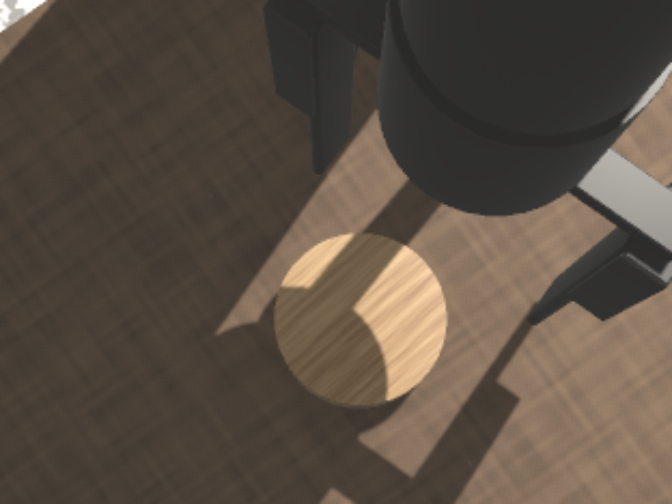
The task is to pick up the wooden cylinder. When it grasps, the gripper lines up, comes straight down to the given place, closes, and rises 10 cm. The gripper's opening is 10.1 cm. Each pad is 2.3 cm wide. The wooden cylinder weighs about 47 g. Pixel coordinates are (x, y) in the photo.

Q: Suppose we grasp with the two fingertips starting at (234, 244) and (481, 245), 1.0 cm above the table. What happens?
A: It slips out as the fingers close.
